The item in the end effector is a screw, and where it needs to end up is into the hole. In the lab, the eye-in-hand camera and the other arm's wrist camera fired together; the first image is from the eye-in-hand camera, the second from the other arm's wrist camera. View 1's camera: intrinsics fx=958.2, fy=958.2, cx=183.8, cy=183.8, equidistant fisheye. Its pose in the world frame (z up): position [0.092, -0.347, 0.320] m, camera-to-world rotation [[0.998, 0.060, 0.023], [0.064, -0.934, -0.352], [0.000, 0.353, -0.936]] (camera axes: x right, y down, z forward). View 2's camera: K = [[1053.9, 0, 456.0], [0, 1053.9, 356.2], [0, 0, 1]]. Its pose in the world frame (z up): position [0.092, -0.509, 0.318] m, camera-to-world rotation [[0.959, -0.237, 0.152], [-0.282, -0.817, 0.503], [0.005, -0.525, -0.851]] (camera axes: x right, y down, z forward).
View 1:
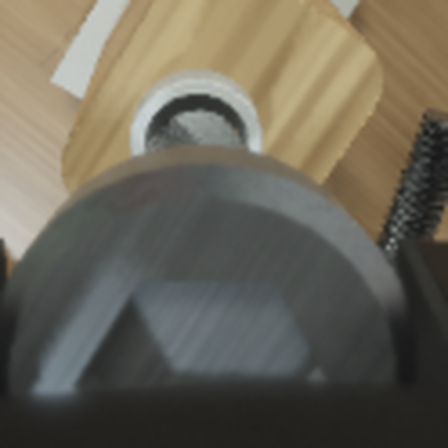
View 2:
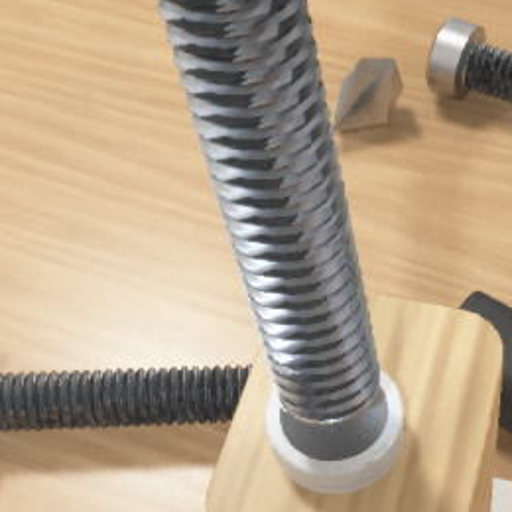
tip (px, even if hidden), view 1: (197, 160)
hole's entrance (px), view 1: (196, 144)
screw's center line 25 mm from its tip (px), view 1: (198, 180)
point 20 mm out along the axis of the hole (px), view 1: (198, 179)
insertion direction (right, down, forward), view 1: [0.00, -0.35, 0.94]
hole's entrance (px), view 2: (334, 412)
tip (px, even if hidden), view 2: (329, 386)
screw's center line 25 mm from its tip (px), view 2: (305, 290)
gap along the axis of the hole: 10 mm
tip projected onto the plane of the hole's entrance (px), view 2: (334, 412)
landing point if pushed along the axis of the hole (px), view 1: (197, 144)
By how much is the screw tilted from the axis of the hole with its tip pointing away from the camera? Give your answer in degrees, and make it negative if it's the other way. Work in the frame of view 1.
12
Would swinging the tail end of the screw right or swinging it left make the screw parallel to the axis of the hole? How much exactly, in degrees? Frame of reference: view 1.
0 degrees
